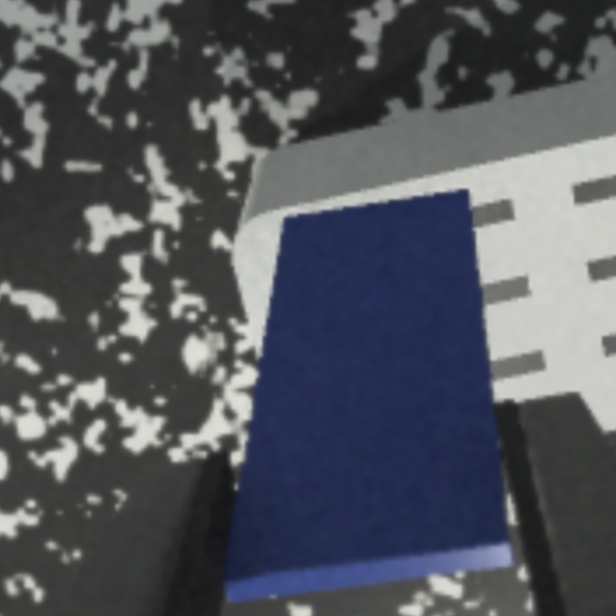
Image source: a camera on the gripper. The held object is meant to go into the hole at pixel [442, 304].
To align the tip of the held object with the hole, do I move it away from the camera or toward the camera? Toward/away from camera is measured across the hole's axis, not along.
Away

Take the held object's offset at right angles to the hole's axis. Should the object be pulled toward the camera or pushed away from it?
pushed

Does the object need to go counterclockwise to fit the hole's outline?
Yes

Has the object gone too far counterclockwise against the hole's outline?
No

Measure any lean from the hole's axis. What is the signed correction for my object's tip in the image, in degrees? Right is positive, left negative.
-3°

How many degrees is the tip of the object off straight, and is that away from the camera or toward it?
11°, toward the camera

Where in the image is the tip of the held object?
(377, 210)

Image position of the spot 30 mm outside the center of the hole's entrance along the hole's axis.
(461, 414)

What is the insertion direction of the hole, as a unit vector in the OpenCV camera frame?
[-0.04, -0.20, 0.98]

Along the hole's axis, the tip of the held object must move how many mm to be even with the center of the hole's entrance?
6.0 mm

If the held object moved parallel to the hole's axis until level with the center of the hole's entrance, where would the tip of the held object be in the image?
(376, 195)
